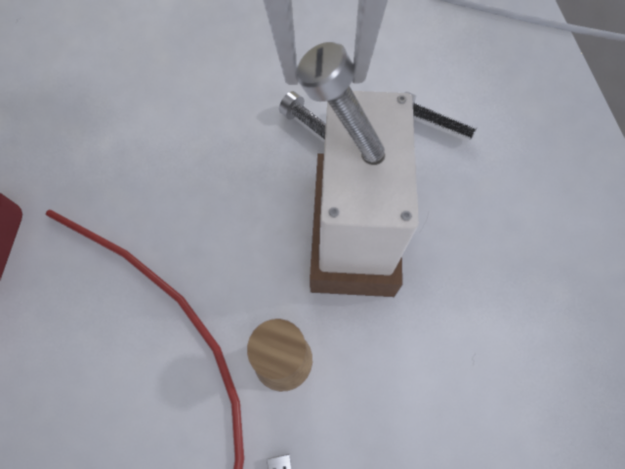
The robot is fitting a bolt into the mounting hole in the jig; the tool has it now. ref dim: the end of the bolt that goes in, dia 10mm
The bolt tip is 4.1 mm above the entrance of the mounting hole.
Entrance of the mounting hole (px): [373, 155]
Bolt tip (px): [374, 153]
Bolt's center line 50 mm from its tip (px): [328, 77]
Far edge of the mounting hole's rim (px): [375, 145]
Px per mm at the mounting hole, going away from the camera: 1.8
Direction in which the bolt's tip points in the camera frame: [0.45, 0.37, 0.81]
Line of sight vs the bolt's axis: 38.3°
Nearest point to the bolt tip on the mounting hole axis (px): [374, 149]
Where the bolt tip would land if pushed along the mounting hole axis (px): [373, 158]

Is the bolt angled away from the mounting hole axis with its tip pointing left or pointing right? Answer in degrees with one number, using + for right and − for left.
25.5

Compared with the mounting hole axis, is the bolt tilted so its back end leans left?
Yes

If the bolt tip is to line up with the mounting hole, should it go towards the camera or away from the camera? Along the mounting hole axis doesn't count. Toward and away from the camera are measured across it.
Away

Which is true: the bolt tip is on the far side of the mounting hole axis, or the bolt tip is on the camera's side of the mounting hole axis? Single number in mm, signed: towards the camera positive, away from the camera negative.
1.8

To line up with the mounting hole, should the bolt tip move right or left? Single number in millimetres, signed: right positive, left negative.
-0.4

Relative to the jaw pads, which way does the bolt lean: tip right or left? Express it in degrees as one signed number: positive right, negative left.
24.8
